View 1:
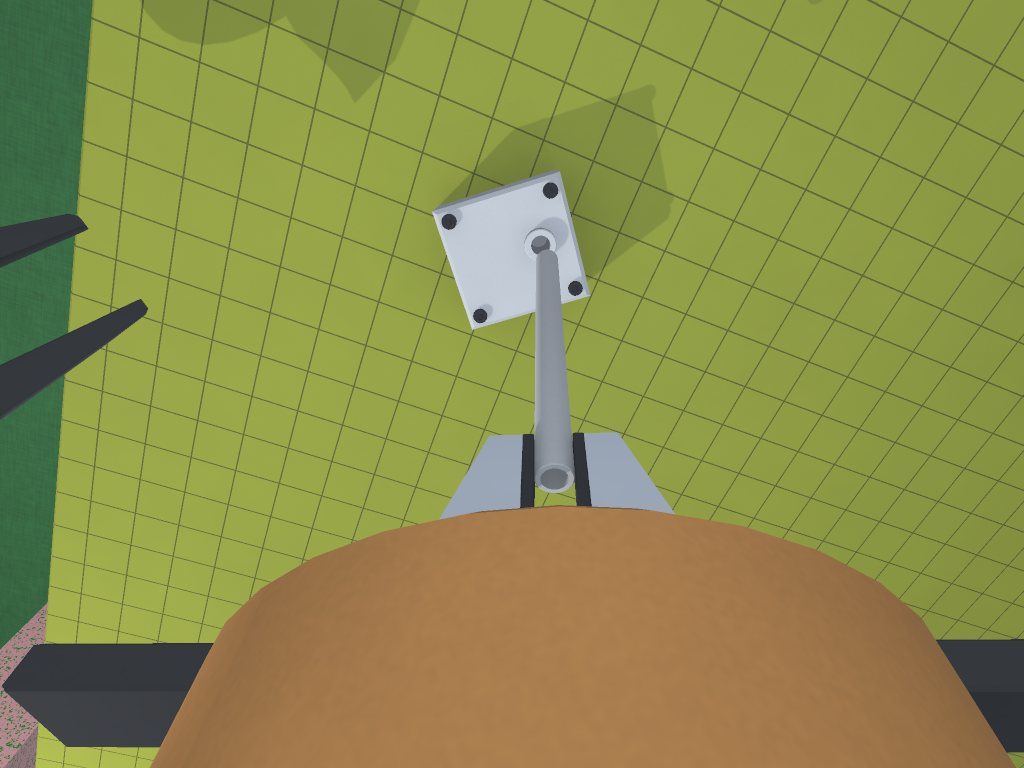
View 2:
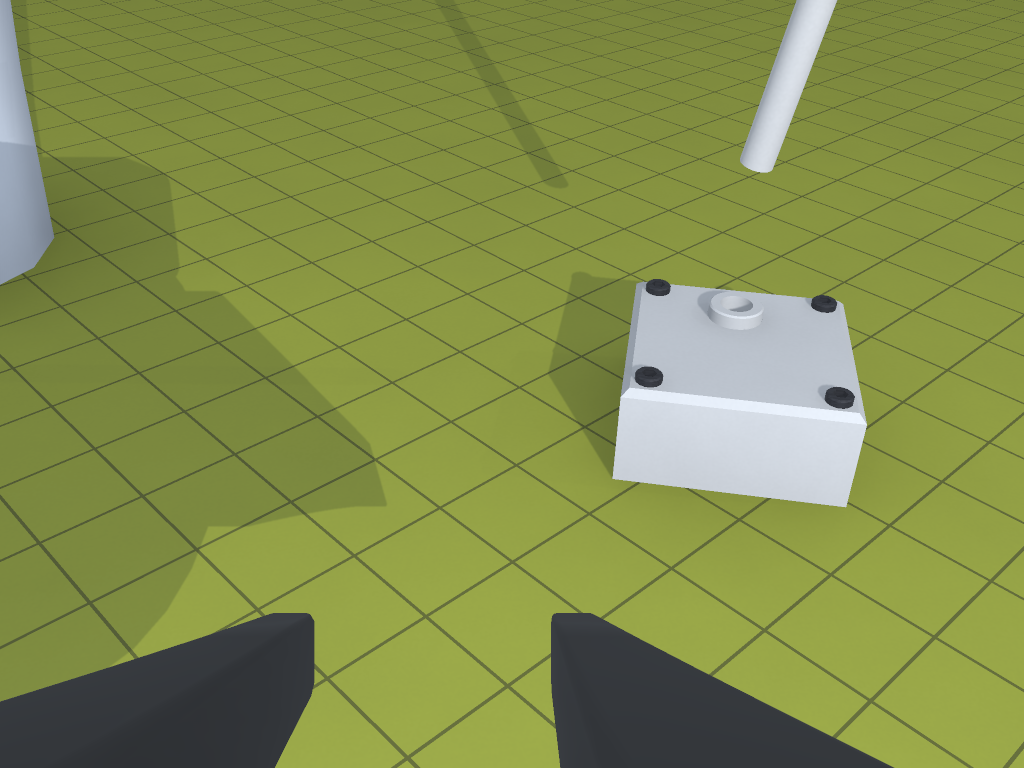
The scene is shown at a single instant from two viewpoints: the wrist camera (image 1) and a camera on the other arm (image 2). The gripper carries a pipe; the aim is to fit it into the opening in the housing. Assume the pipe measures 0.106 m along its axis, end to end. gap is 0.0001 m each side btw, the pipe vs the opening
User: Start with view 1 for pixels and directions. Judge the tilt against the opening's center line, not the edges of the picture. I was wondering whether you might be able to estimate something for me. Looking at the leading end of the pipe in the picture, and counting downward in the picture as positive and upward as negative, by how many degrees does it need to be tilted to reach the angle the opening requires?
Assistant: +11°

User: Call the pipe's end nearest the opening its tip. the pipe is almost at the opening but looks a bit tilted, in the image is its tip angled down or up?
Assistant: its tip is angled up.

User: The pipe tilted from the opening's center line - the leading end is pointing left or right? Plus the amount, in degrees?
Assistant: right, 3 deg

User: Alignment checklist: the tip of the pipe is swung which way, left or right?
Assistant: right

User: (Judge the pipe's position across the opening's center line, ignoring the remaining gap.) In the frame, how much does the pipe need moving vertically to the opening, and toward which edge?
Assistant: 0.6 mm, toward the bottom edge

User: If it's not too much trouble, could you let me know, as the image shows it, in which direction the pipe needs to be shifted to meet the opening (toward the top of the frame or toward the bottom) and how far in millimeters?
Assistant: Toward the bottom of the frame, 0.6 mm

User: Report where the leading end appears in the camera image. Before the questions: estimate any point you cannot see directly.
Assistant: [546, 260]

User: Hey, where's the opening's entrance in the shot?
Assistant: [540, 245]

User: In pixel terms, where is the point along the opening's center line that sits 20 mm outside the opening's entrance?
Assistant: [543, 254]

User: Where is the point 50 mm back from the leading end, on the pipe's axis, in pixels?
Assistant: [549, 330]

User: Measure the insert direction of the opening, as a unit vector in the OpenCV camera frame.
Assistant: [-0.02, -0.39, 0.92]

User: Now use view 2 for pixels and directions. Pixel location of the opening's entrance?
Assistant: [736, 303]

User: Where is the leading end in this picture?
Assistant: [756, 163]

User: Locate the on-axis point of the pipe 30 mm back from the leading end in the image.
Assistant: [804, 33]

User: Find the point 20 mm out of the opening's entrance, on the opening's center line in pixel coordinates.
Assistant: [749, 226]

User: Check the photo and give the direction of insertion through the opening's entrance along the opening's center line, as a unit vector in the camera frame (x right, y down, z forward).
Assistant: [-0.03, 0.84, 0.55]

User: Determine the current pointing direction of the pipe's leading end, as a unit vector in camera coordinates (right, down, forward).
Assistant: [-0.18, 0.75, 0.64]

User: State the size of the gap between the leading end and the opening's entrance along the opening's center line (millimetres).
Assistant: 34.9 mm

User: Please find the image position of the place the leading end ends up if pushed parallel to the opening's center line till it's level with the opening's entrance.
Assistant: [734, 303]

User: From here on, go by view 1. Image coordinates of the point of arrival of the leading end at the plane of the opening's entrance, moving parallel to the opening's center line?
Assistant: [541, 243]
